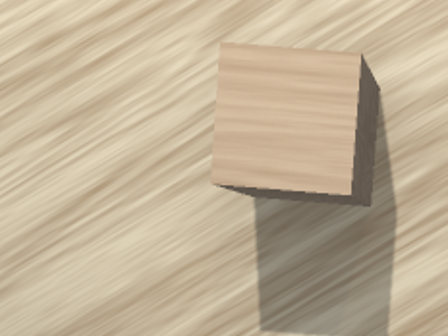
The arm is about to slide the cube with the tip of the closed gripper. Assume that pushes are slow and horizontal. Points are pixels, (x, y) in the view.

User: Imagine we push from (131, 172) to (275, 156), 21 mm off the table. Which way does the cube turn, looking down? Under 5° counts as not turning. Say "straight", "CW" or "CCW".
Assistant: CCW
